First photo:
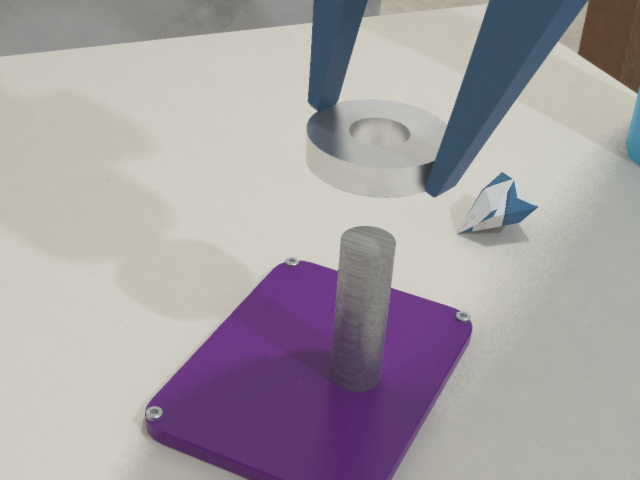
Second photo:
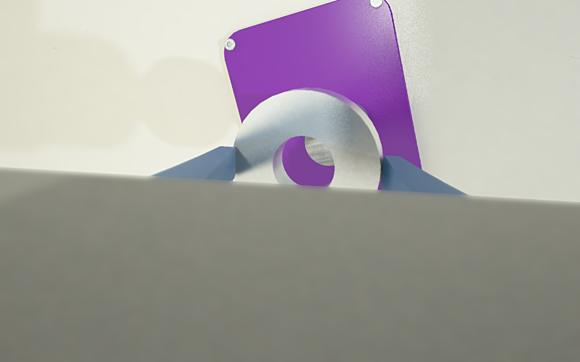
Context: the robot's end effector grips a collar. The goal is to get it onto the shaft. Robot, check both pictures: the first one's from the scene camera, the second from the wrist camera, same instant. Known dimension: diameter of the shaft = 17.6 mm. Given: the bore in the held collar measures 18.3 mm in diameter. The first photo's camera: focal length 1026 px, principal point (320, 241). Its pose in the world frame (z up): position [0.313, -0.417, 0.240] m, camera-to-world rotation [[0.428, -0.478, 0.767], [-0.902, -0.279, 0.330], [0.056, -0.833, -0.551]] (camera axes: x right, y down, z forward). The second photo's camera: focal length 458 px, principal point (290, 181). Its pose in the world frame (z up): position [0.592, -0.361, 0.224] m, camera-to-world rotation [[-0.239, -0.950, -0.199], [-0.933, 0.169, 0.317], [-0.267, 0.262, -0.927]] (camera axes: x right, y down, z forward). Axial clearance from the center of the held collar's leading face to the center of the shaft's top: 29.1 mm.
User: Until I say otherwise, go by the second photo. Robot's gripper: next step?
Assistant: It's lined up and straight, so push it straight on.
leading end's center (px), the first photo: (376, 160)
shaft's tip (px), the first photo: (368, 240)
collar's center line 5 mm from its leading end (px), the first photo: (378, 146)
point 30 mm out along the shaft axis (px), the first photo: (376, 157)
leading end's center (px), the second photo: (310, 159)
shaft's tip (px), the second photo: (328, 142)
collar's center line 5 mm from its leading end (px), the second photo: (306, 163)
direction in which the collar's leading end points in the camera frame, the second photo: [0.26, -0.26, 0.93]
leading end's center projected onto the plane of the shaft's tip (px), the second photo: (328, 142)
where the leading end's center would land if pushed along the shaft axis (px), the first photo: (368, 241)
